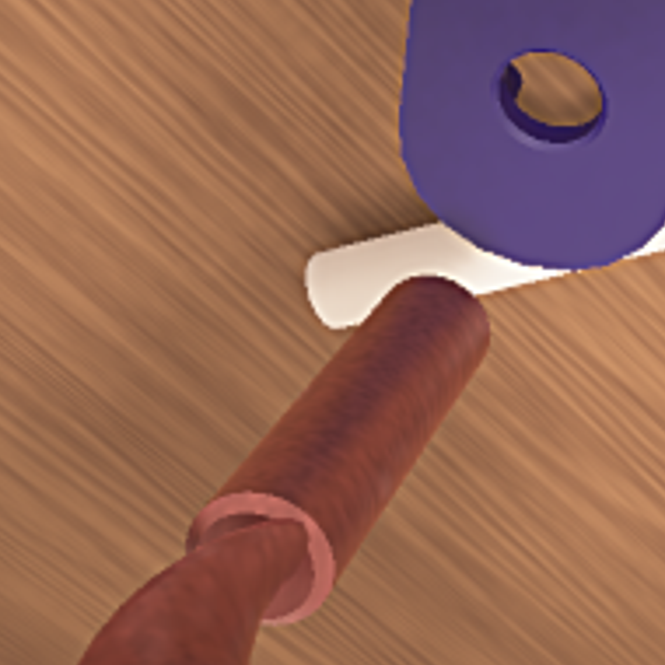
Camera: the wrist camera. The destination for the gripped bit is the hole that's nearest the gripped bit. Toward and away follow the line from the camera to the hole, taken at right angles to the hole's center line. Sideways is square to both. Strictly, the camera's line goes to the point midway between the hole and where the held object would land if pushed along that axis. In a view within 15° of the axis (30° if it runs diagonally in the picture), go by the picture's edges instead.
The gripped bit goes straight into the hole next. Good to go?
No. Tilt the gripped bit's tail end 6° right and 16° to the far side, pivoting on its leading end. Shift the gripped bit 1.4 mm right and 4.8 mm to the near side. Then guide it straight in.
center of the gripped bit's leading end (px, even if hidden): (436, 325)
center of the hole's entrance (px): (548, 101)
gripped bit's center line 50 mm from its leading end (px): (236, 591)
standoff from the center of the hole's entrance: 32.5 mm
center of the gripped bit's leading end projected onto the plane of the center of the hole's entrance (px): (520, 132)
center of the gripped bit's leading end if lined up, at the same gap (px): (468, 292)
